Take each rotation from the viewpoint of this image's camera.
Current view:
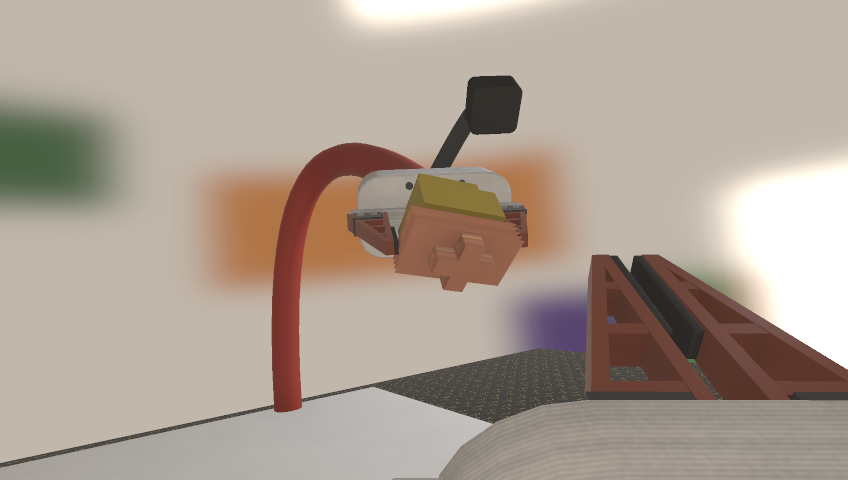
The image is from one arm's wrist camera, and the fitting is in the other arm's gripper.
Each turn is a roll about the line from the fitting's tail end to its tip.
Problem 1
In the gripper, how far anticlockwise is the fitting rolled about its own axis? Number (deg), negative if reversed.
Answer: -17
